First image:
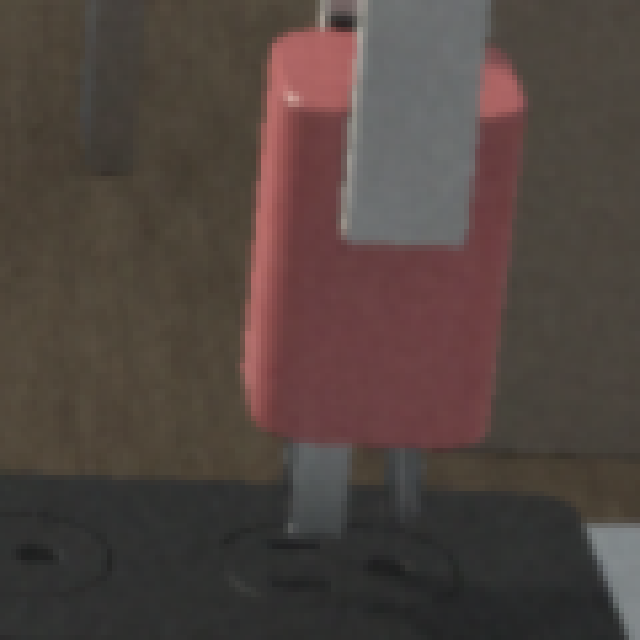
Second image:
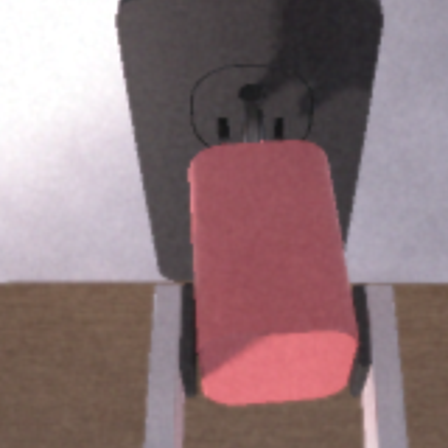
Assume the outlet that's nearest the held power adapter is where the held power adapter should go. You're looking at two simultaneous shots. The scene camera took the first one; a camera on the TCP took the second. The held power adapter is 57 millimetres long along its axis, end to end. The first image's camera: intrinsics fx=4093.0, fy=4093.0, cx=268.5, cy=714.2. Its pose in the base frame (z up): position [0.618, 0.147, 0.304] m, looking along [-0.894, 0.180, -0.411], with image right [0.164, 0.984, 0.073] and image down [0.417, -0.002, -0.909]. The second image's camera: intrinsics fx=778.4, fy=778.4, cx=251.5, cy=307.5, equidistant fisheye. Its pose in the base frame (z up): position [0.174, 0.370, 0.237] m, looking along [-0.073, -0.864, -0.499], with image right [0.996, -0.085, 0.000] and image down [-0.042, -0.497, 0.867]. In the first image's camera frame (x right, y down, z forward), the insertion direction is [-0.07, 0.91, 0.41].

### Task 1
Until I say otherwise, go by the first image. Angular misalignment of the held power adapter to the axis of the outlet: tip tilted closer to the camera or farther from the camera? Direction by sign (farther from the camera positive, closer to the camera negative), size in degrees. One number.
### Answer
+5
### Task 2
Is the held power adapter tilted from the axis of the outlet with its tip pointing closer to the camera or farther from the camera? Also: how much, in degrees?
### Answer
Farther, 5°
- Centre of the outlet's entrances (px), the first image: (340, 565)
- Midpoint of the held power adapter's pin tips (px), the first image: (352, 514)
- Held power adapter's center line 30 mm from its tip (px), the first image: (376, 287)
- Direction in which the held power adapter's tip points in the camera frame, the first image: [-0.08, 0.87, 0.48]
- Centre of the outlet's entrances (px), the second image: (251, 113)
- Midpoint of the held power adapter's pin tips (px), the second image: (252, 132)
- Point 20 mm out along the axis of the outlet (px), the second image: (251, 182)
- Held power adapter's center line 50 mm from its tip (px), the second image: (274, 336)
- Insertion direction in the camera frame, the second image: [0.00, -0.87, 0.50]
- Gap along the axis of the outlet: 6.7 mm
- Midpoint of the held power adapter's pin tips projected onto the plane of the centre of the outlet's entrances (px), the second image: (252, 110)
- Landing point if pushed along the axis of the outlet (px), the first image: (347, 565)
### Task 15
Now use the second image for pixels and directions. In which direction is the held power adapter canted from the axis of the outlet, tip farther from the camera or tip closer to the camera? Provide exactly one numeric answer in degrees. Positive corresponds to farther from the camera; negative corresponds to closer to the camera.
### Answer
0
